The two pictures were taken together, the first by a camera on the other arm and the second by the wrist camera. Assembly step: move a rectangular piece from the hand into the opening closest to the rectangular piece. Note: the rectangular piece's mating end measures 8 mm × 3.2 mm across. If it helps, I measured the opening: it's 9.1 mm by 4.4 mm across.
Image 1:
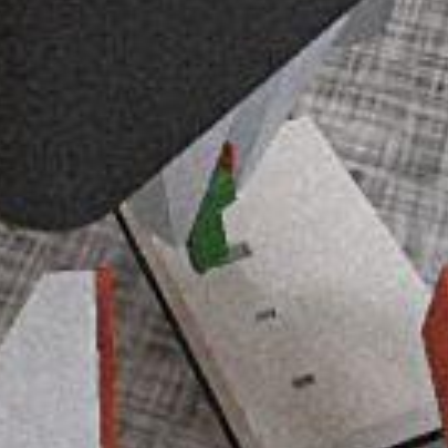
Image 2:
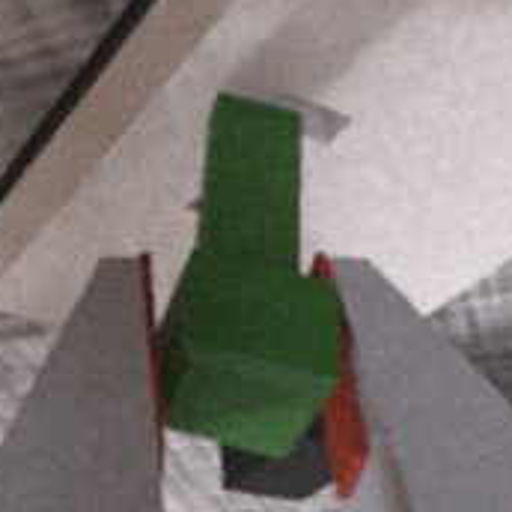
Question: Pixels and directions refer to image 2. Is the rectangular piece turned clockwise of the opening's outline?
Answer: No.
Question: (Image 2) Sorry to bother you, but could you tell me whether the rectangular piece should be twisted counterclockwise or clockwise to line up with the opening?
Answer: Clockwise
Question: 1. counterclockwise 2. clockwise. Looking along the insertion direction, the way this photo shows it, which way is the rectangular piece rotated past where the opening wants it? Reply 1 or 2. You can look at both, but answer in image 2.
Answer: 1
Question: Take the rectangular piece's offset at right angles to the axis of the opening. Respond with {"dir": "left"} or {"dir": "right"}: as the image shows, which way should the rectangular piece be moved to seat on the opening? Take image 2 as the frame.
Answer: {"dir": "right"}
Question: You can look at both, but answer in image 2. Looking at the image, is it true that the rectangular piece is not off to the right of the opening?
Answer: Yes
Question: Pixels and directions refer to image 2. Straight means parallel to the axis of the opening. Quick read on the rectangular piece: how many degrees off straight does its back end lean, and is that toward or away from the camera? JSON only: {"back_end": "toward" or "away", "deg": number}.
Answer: {"back_end": "toward", "deg": 7}
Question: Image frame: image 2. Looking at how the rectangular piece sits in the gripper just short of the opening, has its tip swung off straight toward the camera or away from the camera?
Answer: Its tip has swung 7° away from the camera.
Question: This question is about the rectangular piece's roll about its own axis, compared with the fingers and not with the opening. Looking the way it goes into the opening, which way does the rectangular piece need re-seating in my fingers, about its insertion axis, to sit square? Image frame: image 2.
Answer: Counterclockwise
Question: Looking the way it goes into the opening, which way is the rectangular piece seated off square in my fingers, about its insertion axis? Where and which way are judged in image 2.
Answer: Clockwise
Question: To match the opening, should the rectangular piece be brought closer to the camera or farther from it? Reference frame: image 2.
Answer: Farther
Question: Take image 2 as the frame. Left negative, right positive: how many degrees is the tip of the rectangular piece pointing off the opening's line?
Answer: 7°
